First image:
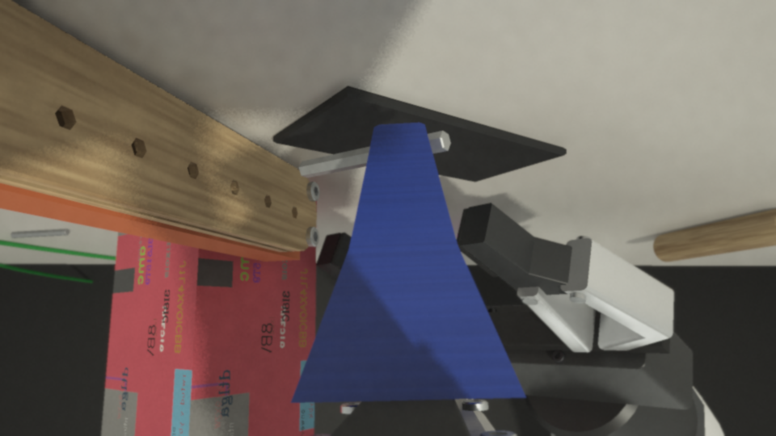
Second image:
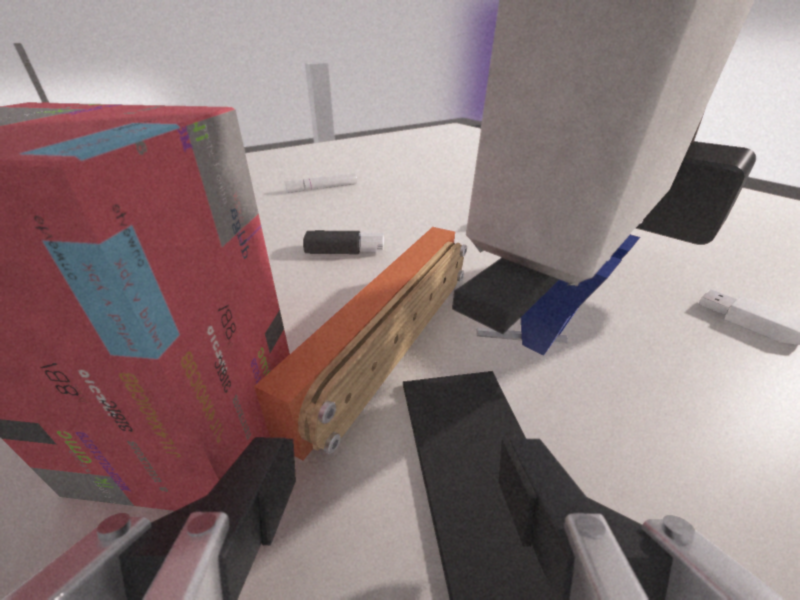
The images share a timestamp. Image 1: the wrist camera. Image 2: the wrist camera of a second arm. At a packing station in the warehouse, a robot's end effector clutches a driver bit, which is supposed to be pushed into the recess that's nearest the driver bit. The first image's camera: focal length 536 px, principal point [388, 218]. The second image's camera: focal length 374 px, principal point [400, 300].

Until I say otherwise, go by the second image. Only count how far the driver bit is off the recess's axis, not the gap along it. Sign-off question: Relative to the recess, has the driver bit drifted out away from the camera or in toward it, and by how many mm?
In toward the camera, 2 mm
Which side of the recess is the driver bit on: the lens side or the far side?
the lens side
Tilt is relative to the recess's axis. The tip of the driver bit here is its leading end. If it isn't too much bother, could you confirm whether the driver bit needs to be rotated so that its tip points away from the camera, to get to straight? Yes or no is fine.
Yes
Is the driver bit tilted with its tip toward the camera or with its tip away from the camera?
It's tilted 13° with its tip toward the camera.
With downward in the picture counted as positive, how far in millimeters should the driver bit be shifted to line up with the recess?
+2 mm
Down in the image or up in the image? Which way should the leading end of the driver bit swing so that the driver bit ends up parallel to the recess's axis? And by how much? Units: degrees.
13° up
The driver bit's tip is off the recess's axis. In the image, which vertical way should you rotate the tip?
Up
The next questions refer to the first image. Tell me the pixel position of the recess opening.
[193, 170]
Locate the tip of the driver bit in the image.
[304, 169]
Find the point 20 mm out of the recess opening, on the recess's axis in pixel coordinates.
[274, 161]
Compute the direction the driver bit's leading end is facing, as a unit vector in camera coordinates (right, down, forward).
[-0.81, 0.10, 0.57]
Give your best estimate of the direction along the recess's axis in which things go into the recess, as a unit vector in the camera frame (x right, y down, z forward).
[-0.96, 0.07, 0.28]
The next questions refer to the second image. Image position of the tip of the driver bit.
[476, 331]
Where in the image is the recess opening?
[414, 316]
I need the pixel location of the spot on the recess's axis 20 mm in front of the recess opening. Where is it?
[459, 331]
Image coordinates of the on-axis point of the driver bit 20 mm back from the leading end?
[529, 336]
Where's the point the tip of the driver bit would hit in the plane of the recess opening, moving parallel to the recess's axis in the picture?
[414, 312]
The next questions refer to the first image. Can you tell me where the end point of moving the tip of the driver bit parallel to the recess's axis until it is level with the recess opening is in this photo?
[193, 181]
